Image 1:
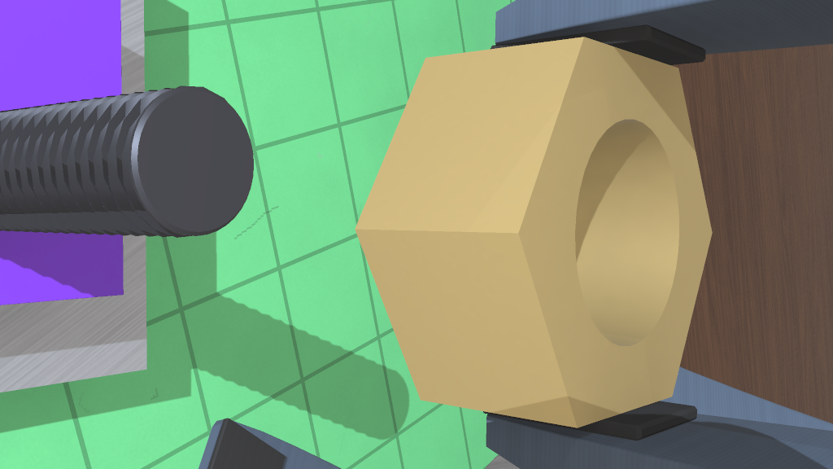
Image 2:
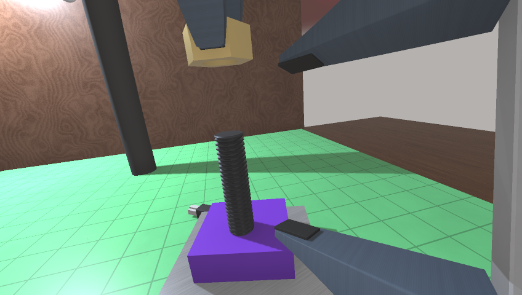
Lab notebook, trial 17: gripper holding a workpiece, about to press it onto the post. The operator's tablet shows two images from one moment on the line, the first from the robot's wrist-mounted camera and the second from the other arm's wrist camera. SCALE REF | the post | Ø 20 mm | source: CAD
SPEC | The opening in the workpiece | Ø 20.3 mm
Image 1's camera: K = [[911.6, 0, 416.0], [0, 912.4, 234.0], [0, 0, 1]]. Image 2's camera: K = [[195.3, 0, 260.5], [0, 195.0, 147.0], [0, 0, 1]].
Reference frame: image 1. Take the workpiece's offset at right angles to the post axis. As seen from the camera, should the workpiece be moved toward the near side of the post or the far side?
near
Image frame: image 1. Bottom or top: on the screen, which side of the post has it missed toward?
bottom
